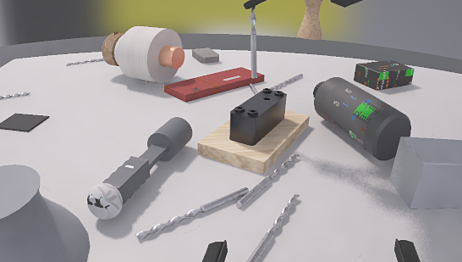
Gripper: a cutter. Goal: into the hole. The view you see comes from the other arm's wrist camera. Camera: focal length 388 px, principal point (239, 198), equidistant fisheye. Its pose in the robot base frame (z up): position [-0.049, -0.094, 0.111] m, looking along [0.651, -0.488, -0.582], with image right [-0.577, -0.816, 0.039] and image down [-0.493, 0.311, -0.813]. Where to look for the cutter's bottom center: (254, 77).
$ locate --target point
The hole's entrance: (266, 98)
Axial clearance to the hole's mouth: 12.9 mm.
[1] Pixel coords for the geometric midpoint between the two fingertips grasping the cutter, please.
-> (246, 6)
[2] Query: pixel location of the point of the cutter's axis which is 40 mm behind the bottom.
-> (252, 13)
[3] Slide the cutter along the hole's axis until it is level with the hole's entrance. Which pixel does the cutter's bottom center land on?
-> (253, 97)
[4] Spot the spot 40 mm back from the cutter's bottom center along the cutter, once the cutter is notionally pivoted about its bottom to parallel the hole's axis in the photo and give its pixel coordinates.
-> (257, 13)
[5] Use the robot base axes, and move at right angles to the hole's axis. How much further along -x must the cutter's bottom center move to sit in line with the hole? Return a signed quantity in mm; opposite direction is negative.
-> 6
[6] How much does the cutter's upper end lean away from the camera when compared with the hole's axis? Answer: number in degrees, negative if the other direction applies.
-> 3
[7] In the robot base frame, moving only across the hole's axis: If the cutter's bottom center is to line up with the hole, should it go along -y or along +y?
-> -y
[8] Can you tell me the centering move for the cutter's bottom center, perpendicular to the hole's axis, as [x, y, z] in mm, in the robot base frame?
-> [-6.4, -6.0, 0.0]
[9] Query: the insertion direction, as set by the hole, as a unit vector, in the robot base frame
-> [0.00, 0.00, -1.00]
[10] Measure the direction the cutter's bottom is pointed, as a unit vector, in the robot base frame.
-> [-0.08, -0.03, -1.00]
